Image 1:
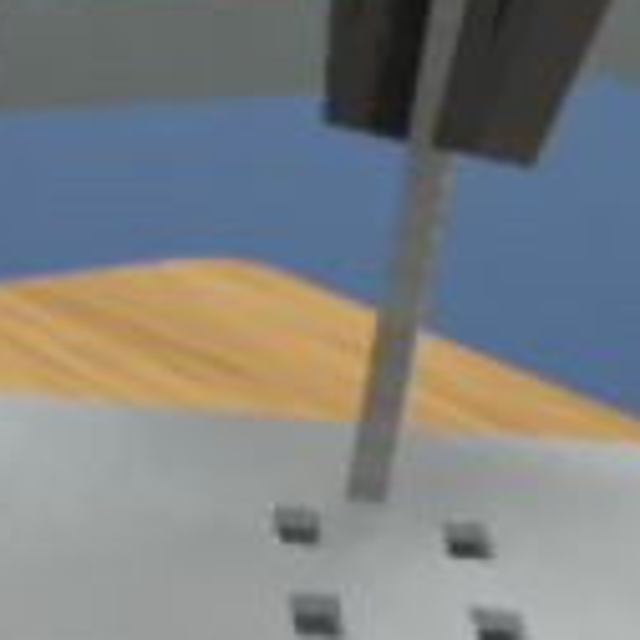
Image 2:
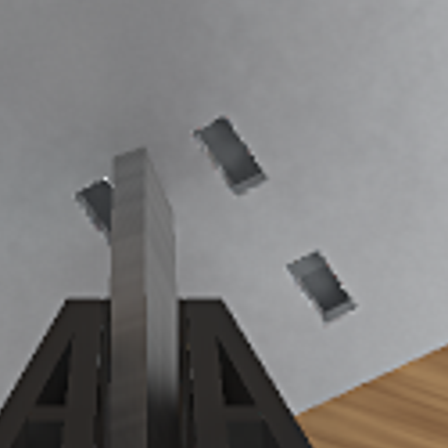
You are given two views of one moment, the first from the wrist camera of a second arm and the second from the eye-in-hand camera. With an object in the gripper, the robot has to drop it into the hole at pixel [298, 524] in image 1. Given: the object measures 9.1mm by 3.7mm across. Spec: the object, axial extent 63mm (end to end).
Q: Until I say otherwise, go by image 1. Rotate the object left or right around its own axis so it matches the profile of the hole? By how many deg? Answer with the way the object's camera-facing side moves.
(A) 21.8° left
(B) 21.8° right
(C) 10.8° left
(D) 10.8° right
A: D

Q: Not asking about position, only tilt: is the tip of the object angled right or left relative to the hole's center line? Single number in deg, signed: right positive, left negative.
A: -1.7

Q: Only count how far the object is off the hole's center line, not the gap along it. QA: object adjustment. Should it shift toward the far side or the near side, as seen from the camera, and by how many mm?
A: Near side, 4.5 mm

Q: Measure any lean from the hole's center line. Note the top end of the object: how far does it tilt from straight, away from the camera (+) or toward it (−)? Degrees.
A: 3.0°

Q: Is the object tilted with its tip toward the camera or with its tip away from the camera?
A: It's tilted 3.0° with its tip toward the camera.

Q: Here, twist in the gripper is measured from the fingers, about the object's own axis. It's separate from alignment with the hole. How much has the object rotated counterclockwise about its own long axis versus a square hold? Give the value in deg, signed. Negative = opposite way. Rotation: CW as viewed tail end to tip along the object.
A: 20.6
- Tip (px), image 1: x=368, y=488
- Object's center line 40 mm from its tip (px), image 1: x=444, y=66
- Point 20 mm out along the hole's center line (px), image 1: x=326, y=321
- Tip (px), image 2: x=143, y=185
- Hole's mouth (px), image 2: x=112, y=218
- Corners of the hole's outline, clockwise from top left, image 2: x=73, y=196, x=105, y=179, x=150, y=239, x=118, y=255
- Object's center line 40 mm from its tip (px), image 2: x=145, y=422
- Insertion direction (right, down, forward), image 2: [0.02, -0.41, 0.91]
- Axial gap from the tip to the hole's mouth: 2.8 mm
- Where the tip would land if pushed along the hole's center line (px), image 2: x=144, y=170
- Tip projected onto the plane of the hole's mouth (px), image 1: x=364, y=516

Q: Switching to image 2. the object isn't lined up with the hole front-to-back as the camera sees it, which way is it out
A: forward, toward the camera
